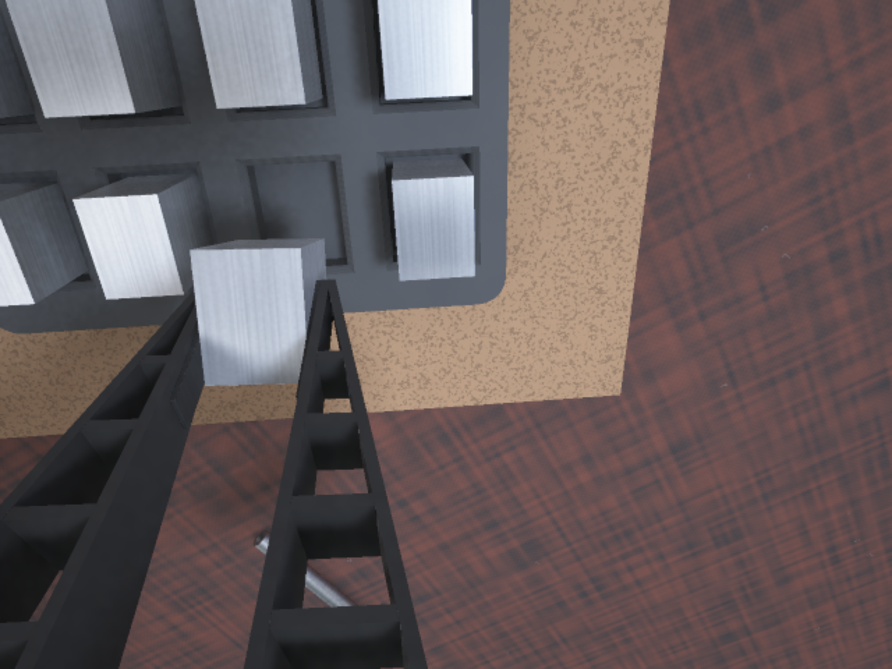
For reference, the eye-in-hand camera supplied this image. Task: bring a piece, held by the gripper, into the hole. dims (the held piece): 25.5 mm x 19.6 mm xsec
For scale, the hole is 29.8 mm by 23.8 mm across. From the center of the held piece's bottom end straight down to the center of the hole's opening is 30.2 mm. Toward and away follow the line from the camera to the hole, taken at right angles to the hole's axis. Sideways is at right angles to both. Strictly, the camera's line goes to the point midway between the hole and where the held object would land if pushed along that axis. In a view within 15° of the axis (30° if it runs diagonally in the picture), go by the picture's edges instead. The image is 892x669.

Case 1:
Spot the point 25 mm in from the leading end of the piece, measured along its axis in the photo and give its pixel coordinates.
(256, 314)
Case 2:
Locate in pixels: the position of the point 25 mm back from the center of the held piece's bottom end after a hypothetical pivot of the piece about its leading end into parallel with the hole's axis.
(260, 342)
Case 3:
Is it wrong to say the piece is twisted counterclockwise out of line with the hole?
Yes
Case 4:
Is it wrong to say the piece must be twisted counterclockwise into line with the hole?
No
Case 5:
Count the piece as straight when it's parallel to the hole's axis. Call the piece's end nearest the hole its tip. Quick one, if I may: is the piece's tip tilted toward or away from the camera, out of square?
Away
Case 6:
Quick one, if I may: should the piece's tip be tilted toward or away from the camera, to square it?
Toward
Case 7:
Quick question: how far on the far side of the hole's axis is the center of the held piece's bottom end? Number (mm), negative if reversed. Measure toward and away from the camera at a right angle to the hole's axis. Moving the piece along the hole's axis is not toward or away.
7.7
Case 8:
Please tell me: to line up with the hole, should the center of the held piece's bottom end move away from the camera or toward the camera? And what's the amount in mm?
Toward, 7.7 mm
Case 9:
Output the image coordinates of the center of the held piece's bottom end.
(285, 293)
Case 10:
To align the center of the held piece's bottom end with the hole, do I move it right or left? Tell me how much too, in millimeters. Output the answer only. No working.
Left, 6.6 mm
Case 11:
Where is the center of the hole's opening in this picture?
(298, 219)
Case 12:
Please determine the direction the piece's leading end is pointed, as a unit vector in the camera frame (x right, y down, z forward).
[-0.05, -0.22, 0.98]
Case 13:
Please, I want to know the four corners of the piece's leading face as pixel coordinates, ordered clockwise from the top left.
(238, 239), (324, 238), (330, 344), (248, 346)
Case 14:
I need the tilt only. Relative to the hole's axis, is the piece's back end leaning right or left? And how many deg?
Left, 7°
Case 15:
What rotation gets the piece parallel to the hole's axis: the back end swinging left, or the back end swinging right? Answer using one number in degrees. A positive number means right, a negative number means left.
7
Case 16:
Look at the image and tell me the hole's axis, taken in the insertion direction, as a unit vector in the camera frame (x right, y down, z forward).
[-0.05, -0.43, 0.90]
